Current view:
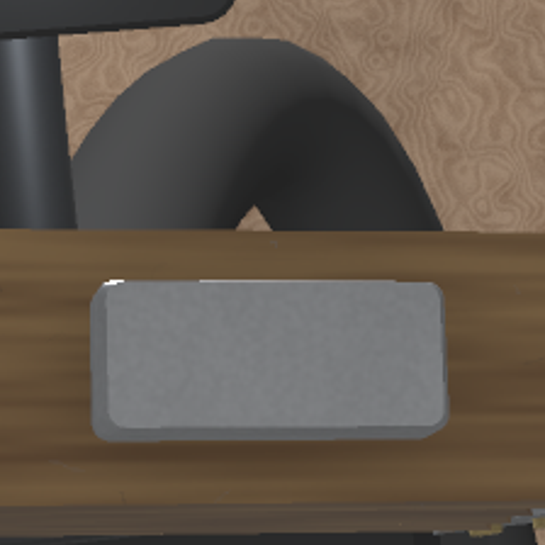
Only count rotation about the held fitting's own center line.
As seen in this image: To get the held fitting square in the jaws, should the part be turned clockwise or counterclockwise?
Counterclockwise
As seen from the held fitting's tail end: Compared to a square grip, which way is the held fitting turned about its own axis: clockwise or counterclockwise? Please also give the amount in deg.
Counterclockwise, 6°
